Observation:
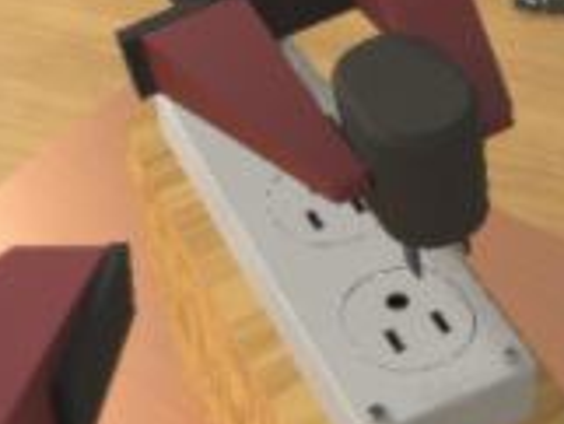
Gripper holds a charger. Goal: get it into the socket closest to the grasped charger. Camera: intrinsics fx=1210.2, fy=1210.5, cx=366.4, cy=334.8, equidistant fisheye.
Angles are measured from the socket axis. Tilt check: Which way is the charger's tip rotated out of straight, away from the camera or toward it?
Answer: The tip is rotated 3° away from the camera.
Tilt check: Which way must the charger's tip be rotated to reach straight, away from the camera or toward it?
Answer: The tip must be rotated 3° toward the camera.
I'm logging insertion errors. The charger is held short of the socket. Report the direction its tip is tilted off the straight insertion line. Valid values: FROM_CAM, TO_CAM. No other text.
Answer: FROM_CAM
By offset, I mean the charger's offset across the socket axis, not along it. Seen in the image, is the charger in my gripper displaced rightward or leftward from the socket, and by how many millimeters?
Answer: Rightward, 4.9 mm
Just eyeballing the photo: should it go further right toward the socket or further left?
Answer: It should go further left.
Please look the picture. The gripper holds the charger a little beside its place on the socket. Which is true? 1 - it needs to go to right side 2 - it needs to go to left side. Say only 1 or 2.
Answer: 2
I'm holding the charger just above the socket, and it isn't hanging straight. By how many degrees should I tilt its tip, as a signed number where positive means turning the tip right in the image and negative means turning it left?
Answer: -6°
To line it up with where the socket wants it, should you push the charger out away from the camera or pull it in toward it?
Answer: Pull in
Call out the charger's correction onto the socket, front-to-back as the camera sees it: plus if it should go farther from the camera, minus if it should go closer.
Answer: -2.4 mm
